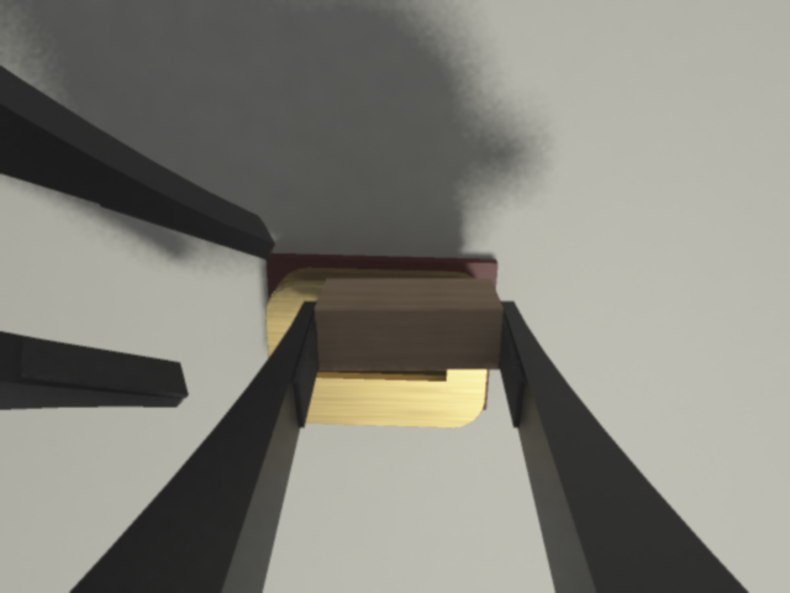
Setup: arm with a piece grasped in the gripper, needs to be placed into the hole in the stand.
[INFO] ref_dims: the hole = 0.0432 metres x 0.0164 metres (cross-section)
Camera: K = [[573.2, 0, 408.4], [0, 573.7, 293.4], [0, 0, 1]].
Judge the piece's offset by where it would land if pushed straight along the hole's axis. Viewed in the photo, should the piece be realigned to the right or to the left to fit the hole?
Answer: Left
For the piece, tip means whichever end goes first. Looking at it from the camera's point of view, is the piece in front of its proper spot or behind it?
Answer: front
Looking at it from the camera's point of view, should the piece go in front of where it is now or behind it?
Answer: behind
